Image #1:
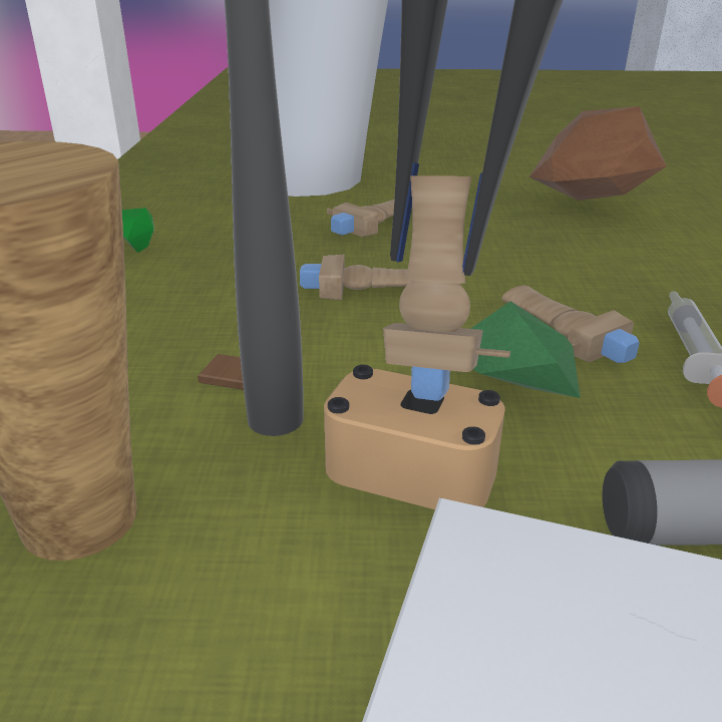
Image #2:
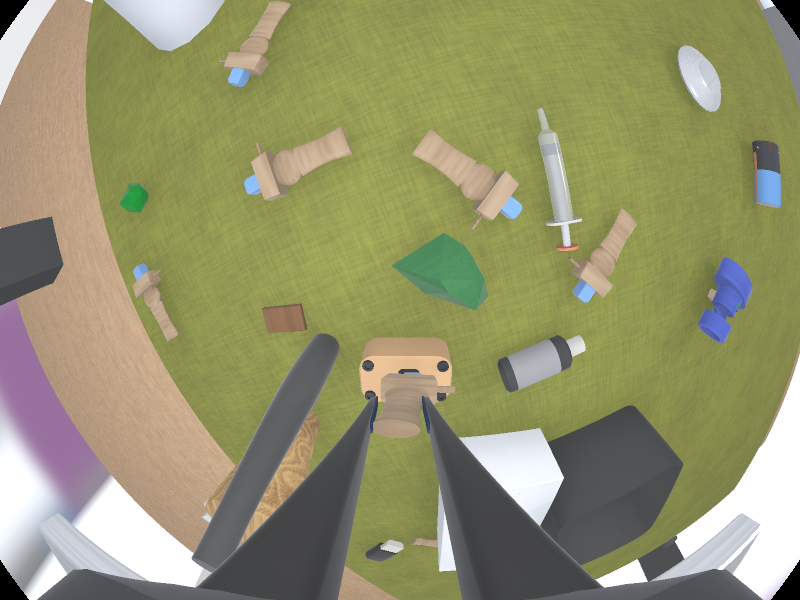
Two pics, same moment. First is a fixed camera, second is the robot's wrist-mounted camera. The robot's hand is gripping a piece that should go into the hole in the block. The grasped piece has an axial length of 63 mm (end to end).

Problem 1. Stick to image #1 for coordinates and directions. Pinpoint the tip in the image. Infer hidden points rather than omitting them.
(429,396)

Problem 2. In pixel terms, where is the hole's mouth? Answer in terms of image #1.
(422,401)

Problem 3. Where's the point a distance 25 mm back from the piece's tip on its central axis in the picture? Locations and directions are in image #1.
(433,313)

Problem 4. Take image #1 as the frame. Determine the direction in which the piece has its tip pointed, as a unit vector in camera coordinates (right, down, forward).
[-0.03, 0.98, 0.21]

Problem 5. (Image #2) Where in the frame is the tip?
(412,380)

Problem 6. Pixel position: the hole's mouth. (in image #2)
(408,377)

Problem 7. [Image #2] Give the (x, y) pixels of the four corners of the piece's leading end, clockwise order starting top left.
(405,373), (419,373), (419,386), (405,386)

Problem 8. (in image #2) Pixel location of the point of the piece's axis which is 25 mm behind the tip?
(407,394)

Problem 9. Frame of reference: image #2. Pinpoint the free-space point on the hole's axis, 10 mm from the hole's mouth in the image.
(408,388)

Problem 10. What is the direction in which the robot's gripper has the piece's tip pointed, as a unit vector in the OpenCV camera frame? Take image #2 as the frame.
[0.14, -0.01, 0.99]

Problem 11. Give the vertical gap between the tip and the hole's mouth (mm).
2.3 mm

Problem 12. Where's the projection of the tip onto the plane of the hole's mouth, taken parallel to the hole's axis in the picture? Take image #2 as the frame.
(412,377)

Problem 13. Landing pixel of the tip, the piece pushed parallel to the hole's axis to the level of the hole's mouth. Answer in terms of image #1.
(429,402)

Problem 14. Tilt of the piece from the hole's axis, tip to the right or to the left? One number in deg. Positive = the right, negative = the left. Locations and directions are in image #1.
1

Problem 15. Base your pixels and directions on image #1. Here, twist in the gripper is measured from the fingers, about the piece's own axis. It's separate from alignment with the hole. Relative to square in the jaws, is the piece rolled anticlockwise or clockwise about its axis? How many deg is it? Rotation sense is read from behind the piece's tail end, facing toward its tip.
clockwise, 1°

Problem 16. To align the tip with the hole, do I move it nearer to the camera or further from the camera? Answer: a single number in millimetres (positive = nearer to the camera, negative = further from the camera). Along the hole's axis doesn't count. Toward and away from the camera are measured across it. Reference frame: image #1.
-0.6

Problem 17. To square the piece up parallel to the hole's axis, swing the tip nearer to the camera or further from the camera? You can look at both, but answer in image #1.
further

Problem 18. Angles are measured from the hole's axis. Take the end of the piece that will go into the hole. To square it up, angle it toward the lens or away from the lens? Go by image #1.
Away from the lens

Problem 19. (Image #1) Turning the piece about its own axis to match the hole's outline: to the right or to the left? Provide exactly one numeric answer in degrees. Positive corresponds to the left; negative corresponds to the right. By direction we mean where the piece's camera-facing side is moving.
0
